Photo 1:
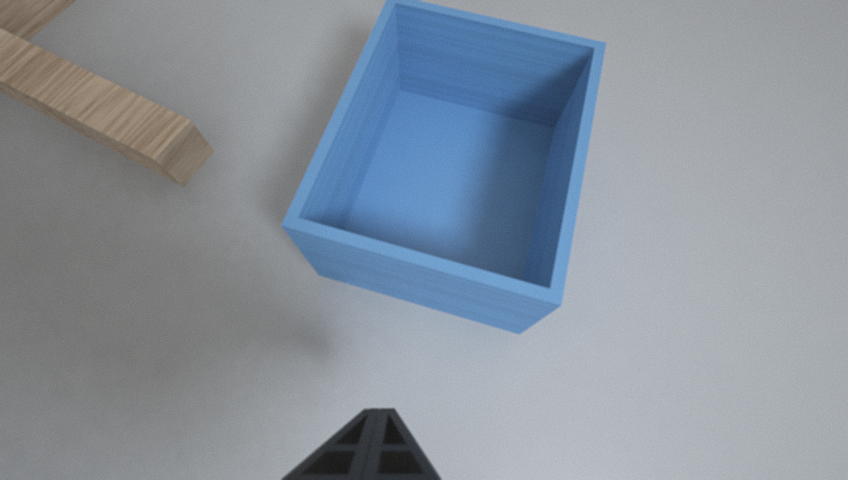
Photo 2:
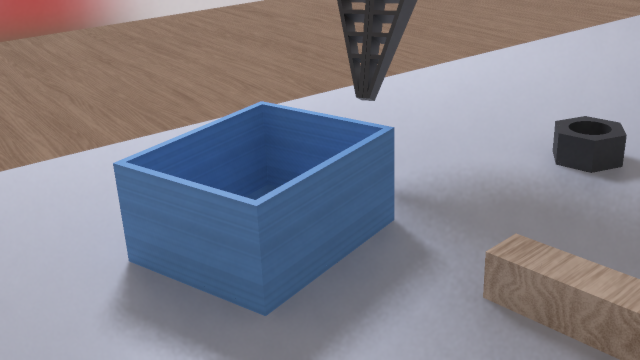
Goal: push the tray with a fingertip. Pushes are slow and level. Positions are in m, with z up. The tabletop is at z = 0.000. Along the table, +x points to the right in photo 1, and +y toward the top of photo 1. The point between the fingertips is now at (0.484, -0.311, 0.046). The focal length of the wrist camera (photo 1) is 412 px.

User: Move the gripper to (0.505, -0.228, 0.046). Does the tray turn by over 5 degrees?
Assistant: No.

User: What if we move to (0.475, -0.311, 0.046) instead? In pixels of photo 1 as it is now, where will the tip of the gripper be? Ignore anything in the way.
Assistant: (348, 428)
